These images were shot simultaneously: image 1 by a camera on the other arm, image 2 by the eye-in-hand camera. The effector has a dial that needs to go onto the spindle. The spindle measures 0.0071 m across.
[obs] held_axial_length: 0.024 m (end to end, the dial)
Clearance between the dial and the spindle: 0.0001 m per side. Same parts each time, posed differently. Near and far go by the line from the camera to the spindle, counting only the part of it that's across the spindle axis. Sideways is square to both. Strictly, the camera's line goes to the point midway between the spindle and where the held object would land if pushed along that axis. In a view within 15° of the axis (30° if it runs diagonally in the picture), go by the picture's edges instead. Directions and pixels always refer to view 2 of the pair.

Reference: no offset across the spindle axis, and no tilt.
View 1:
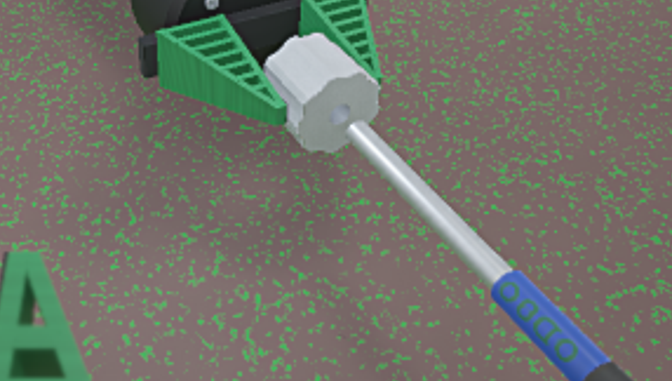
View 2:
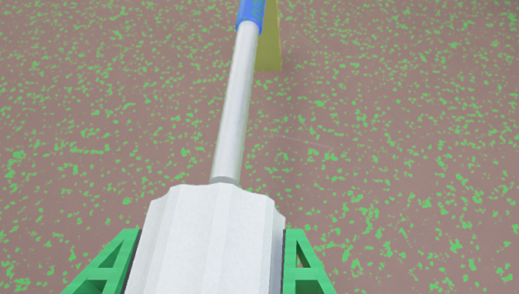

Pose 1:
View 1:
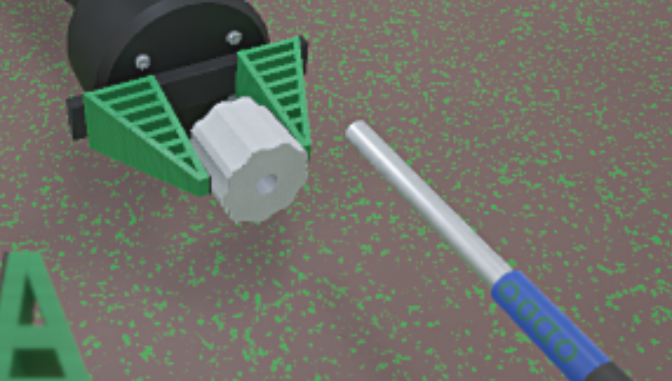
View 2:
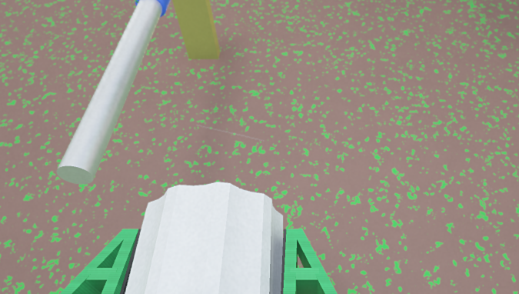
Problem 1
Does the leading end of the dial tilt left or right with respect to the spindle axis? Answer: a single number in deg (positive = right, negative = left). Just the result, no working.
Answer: -2
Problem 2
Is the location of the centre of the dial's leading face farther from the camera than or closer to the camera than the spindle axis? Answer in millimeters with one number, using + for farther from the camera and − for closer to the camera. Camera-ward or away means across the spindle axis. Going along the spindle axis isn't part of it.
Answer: +0.6
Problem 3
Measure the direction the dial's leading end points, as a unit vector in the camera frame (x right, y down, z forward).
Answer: [-0.04, -0.74, 0.67]

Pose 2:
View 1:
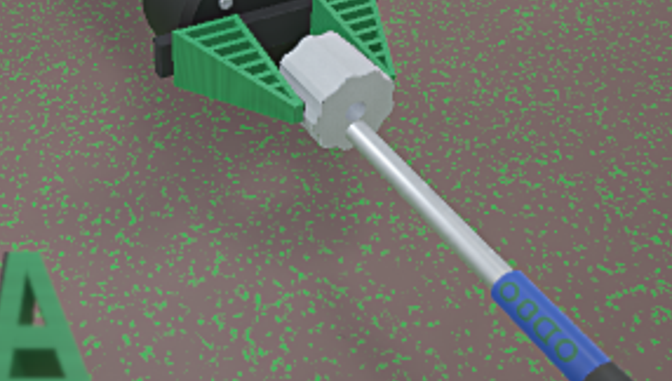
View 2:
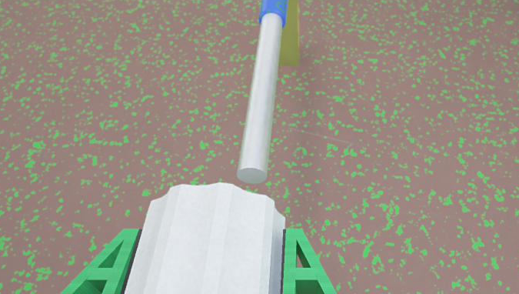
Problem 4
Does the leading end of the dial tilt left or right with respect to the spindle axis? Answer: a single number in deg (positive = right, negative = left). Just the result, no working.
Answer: -1
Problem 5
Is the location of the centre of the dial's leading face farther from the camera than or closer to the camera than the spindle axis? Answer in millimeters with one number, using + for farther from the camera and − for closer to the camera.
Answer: +3.4
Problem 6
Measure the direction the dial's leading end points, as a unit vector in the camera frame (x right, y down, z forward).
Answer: [0.00, -0.74, 0.67]

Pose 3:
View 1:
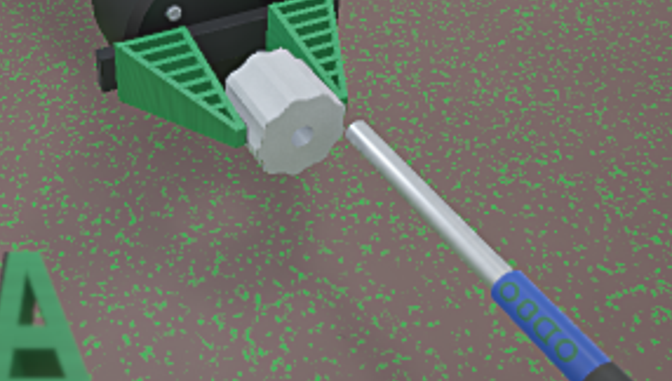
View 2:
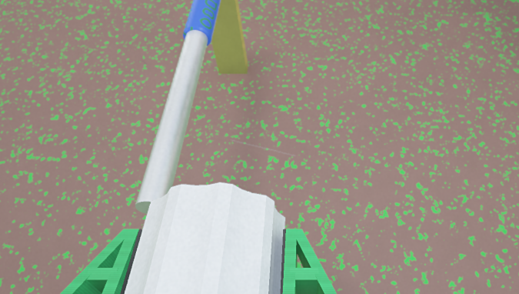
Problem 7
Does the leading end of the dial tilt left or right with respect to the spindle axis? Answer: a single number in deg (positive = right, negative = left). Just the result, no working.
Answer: +1
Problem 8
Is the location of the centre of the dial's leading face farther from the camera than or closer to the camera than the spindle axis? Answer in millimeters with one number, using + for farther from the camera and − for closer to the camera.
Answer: -6.7
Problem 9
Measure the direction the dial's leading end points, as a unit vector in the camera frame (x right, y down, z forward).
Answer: [0.00, -0.74, 0.67]

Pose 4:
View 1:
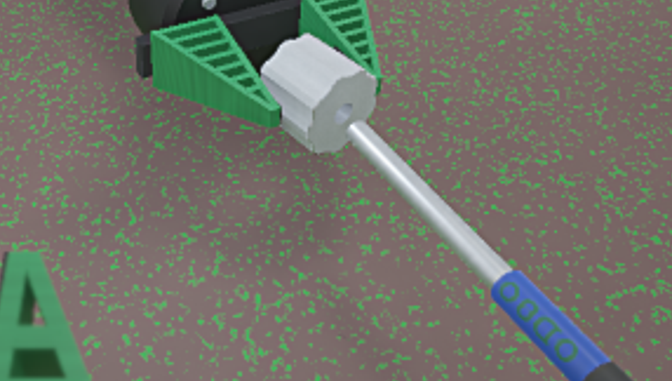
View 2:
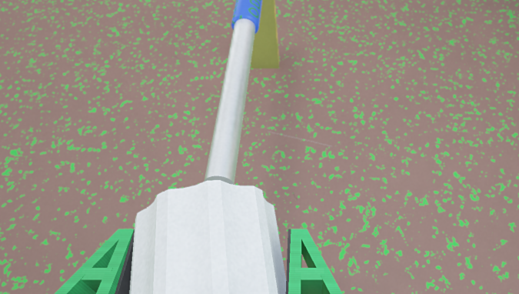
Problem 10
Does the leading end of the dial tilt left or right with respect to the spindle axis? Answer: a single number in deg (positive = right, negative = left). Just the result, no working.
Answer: -11
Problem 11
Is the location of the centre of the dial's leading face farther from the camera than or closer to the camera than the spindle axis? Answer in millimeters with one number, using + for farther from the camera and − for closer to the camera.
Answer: +0.5
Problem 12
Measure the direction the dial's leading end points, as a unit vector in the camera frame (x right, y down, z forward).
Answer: [-0.21, -0.72, 0.66]

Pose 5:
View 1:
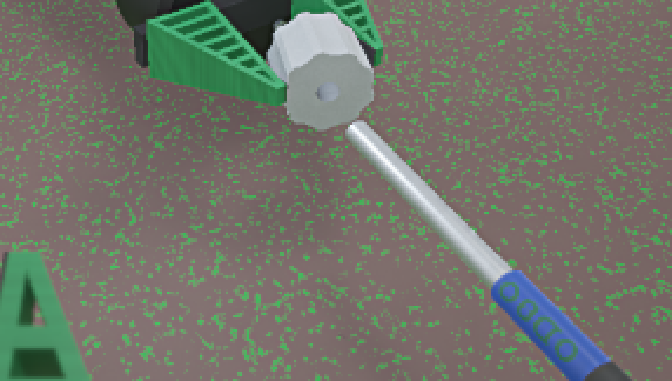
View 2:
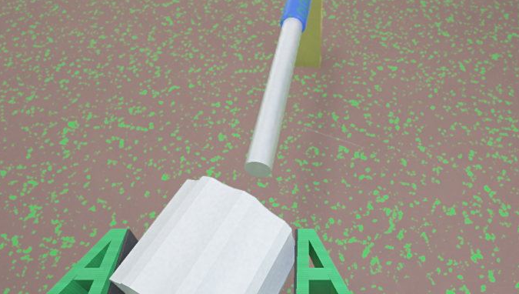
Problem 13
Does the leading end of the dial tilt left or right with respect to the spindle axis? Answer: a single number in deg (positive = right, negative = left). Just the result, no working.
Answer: +19
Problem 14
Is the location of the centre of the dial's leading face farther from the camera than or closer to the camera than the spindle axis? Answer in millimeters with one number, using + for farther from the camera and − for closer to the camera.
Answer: -3.6
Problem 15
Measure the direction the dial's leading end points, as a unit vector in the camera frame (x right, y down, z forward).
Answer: [0.44, -0.68, 0.58]
